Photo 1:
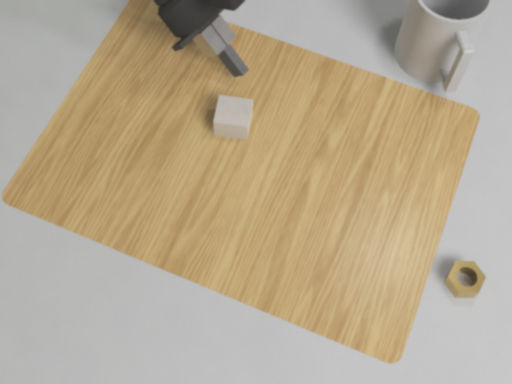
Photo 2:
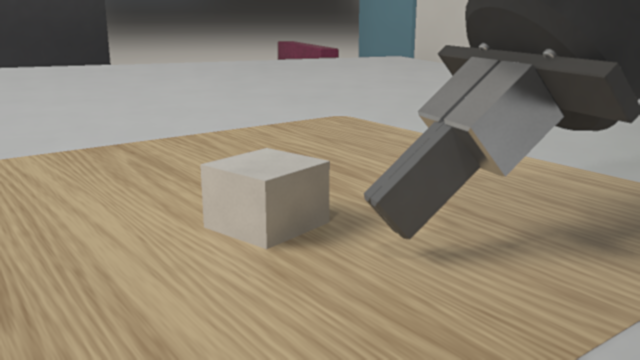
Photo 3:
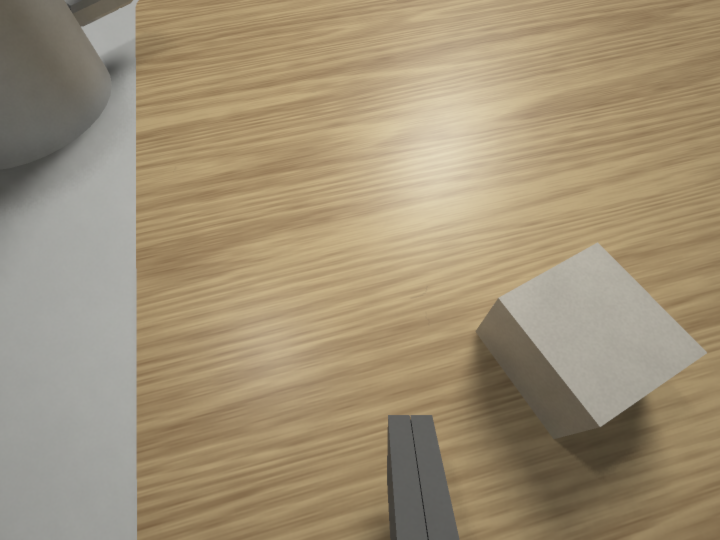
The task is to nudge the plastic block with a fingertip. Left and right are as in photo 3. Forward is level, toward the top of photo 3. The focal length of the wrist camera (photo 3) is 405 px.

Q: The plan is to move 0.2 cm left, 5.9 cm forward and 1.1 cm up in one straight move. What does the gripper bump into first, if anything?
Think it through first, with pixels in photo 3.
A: Path of the gripper's tip: (408, 444) to (393, 222)
Height above the table: 1.6 cm to 2.7 cm
Nothing is in the way.
Answer: Nothing
